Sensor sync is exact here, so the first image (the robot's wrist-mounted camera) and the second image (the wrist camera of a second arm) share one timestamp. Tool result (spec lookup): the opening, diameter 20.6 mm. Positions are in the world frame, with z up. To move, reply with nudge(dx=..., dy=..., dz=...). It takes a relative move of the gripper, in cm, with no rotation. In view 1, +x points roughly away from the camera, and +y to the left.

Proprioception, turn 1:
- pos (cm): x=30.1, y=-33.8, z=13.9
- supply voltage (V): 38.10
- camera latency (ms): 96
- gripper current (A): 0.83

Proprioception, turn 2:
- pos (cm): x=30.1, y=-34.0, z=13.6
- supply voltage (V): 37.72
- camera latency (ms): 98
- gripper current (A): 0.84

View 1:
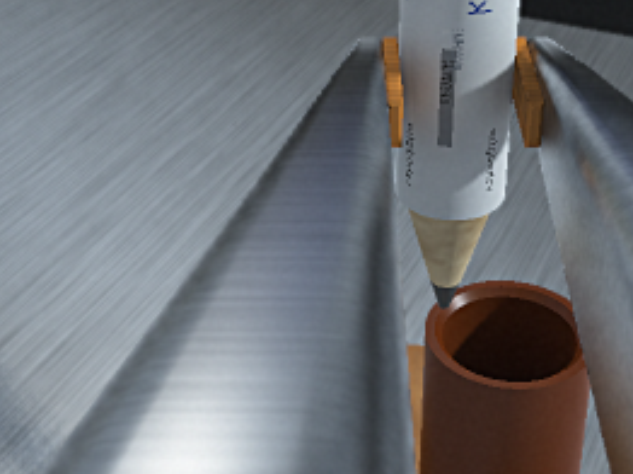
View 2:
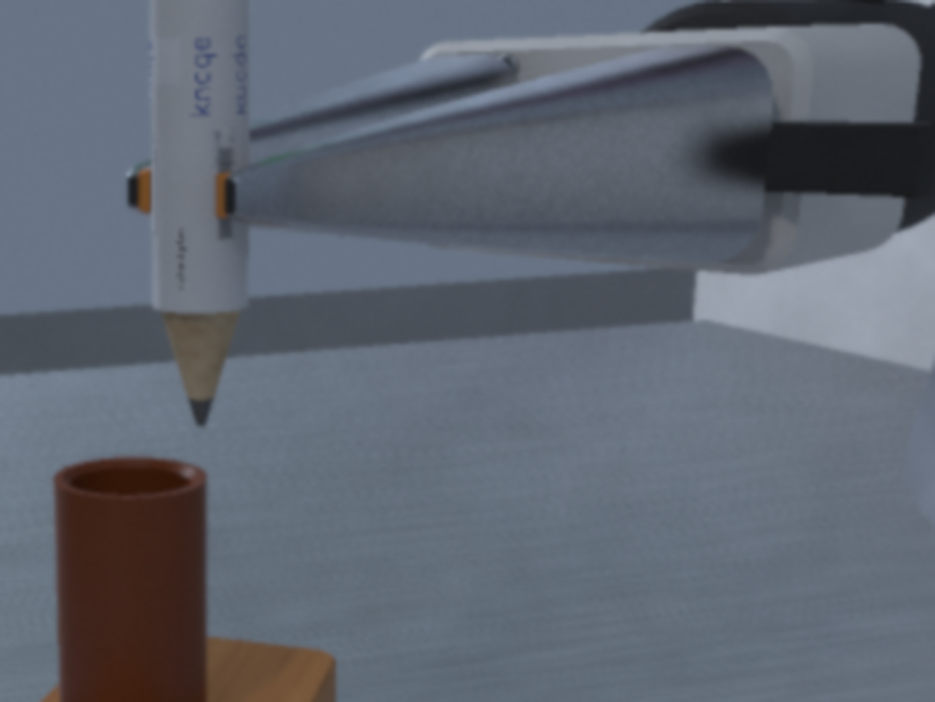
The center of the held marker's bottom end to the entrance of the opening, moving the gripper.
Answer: nudge(dx=0.7, dy=-1.0, dz=-1.0)

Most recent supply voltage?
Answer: 37.72 V

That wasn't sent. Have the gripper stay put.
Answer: nudge(dx=0.0, dy=0.0, dz=0.0)
